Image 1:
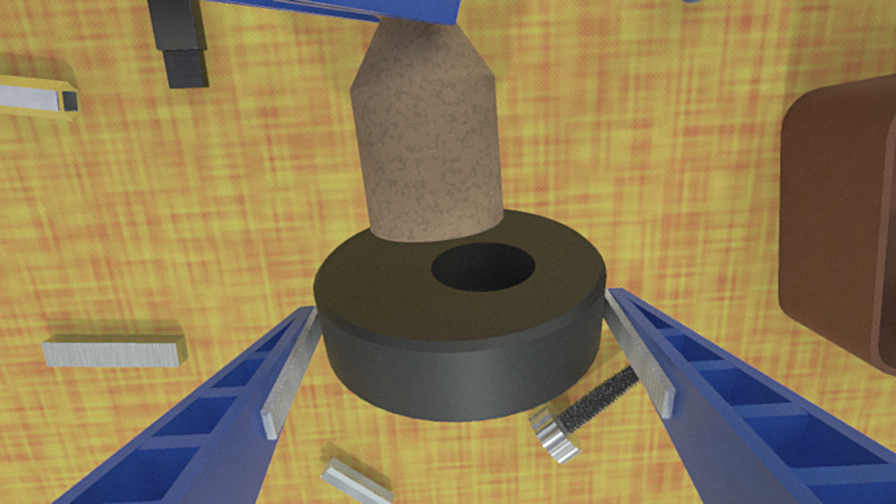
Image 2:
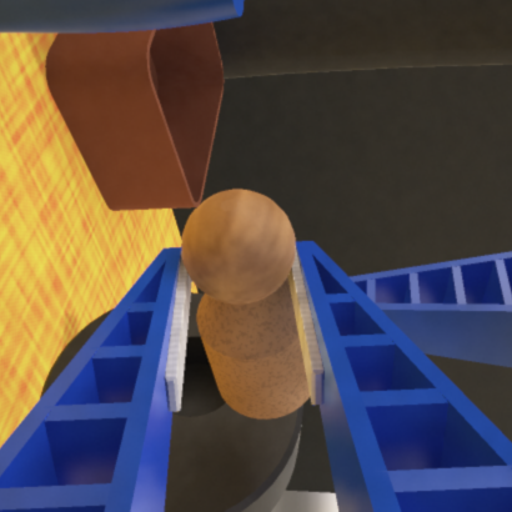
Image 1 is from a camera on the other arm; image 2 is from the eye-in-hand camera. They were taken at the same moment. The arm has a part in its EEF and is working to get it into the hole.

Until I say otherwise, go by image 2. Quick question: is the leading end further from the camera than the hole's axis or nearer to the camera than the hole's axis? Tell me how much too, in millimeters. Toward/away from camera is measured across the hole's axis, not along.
nearer, 11.8 mm

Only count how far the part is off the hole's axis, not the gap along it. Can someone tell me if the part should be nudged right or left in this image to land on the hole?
It should be nudged left.

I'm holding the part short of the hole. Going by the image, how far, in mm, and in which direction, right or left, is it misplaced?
17.5 mm, right
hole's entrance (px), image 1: x=482, y=264
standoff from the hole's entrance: 18.9 mm

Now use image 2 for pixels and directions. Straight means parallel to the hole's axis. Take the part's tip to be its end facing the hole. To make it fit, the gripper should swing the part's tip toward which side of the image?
Left

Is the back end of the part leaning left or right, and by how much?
Left, 9.1°
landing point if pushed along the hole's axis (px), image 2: x=264, y=416
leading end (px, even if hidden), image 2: x=267, y=372
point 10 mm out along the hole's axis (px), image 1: x=481, y=223
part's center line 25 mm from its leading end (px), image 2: x=251, y=301
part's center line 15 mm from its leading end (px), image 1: x=427, y=132
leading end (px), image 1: x=437, y=223
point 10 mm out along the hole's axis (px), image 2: x=191, y=351
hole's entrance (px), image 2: x=193, y=374
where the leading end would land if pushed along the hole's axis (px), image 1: x=445, y=316
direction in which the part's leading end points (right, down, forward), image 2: [0.16, 0.74, 0.66]

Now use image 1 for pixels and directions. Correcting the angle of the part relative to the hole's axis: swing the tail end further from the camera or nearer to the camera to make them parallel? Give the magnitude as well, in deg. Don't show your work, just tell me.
nearer, 8.9 deg

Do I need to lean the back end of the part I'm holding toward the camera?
Yes.
